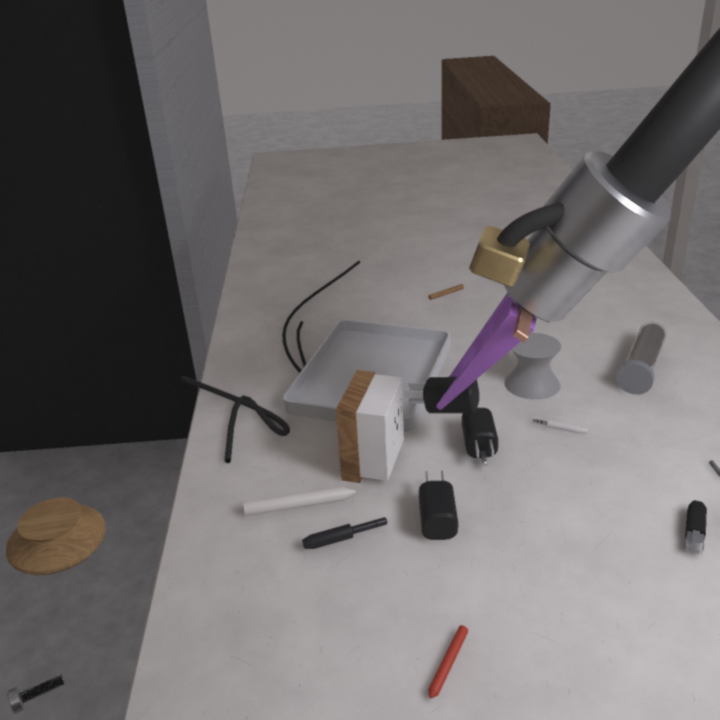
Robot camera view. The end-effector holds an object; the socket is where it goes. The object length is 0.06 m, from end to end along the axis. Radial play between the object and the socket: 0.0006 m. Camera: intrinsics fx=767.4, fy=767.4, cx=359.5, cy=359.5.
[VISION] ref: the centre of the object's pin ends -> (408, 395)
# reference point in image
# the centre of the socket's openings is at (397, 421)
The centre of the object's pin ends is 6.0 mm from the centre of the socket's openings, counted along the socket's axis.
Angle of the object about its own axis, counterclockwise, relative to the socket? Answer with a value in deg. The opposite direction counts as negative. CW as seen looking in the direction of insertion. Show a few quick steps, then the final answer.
Across its tip, its midline runs from (406, 387) to (410, 402)
Matched to the socket, that would run from (406, 387) to (409, 403)
So it's rolled about 2° counterclockwise
Answer: 2
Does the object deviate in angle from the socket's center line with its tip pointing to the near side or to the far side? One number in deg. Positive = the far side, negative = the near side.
7
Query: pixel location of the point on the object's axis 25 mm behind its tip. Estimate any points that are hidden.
(435, 395)
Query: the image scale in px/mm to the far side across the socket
0.2
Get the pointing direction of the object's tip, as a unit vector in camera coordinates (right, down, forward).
[-0.93, 0.02, 0.37]
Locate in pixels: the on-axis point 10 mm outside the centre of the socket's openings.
(408, 422)
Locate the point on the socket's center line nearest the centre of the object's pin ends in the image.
(403, 422)
